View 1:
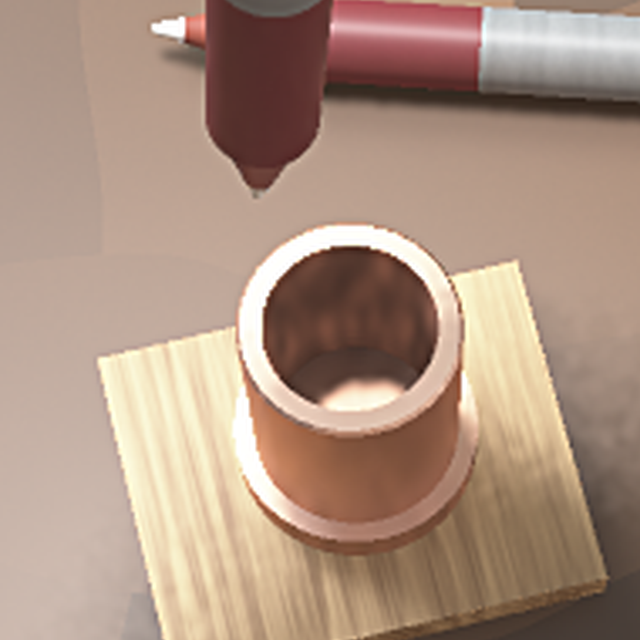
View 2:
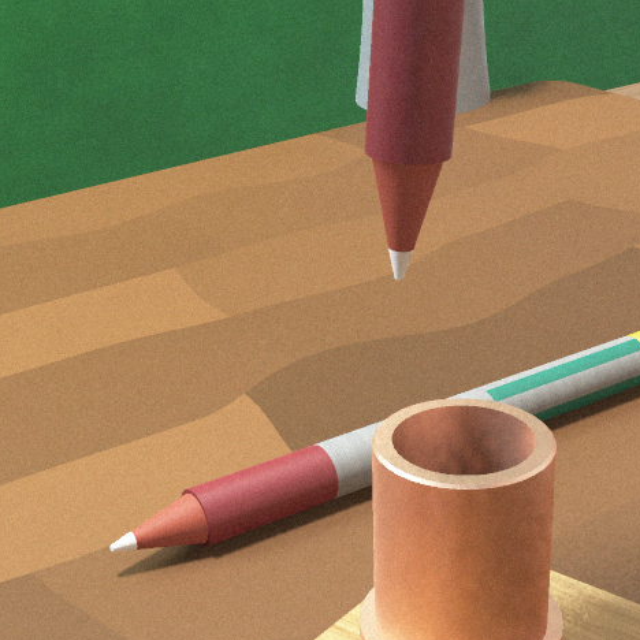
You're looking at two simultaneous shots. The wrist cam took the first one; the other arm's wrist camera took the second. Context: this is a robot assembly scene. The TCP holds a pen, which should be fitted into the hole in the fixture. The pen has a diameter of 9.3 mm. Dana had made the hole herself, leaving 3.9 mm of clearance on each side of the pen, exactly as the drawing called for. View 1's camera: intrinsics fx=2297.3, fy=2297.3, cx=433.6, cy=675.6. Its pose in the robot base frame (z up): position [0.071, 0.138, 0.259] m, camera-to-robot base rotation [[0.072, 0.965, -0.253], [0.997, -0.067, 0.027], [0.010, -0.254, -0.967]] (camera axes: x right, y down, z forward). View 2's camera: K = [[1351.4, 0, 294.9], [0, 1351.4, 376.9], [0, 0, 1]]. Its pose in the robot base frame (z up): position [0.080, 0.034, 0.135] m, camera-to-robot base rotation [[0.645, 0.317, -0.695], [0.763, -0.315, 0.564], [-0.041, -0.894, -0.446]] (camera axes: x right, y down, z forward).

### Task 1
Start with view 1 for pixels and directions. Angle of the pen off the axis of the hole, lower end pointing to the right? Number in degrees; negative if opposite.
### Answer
-5
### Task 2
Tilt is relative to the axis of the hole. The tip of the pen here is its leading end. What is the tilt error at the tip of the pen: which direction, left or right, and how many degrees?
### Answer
Left, 5°
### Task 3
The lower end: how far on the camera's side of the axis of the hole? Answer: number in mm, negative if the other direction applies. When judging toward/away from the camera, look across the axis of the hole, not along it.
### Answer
-4
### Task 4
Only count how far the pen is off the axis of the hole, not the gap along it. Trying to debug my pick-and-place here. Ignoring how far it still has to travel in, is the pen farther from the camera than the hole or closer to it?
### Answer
Farther
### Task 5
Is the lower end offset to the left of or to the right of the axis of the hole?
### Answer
Left
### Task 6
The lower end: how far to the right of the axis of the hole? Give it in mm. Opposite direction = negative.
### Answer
-7
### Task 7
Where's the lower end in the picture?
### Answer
(258, 194)
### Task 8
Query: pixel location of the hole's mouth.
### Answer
(349, 326)
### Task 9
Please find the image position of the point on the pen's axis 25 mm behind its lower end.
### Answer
(266, 46)
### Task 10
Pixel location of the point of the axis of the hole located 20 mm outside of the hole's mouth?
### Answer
(343, 234)
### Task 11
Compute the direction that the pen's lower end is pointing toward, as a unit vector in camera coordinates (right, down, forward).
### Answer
[-0.10, 0.24, 0.96]
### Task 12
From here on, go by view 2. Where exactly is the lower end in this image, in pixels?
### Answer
(398, 278)
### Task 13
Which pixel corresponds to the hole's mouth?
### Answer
(463, 438)
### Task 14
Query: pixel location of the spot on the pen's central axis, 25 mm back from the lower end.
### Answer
(415, 49)
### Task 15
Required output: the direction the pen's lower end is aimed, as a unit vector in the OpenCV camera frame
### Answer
[-0.04, 0.91, 0.40]
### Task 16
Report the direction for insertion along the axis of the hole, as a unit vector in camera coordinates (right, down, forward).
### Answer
[0.04, 0.89, 0.45]
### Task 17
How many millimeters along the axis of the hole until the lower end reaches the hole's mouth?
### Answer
22 mm
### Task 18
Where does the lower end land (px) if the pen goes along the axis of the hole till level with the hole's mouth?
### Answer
(400, 449)
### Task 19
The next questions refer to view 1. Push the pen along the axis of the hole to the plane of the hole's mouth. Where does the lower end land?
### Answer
(272, 298)
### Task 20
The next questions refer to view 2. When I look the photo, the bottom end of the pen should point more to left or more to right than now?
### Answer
right
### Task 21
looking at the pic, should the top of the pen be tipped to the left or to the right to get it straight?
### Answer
left
